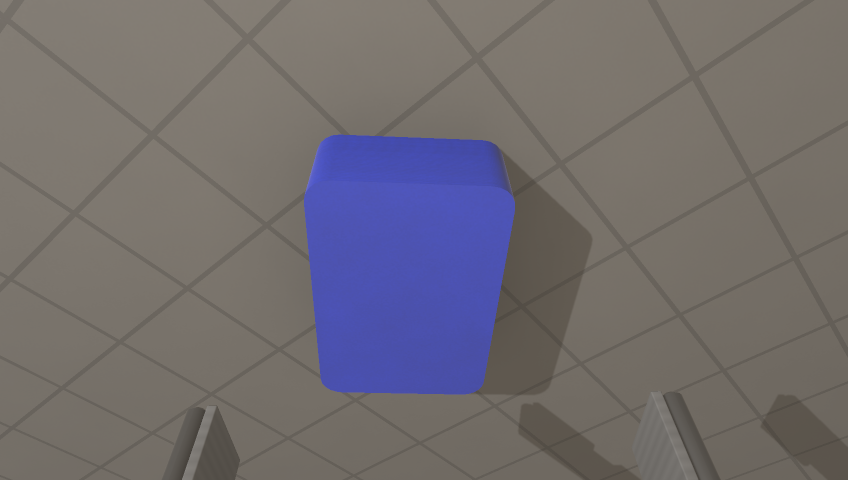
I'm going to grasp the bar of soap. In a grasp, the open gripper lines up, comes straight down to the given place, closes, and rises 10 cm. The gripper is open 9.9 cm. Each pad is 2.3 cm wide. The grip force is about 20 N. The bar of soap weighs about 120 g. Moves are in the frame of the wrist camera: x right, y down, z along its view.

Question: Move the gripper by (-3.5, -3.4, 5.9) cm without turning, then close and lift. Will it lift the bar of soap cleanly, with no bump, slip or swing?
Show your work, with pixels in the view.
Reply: Open fingertips: (188, 275) and (472, 266)
Their height above the table: 1.0 cm
Way in: a finger hits the bar of soap at (477, 323).
Answer: No.

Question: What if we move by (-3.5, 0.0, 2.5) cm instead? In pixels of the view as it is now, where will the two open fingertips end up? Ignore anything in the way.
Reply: (138, 402) and (483, 391)

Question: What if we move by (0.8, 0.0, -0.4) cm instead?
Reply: (257, 439) and (681, 425)

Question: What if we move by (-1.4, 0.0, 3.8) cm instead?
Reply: (226, 390) and (546, 380)
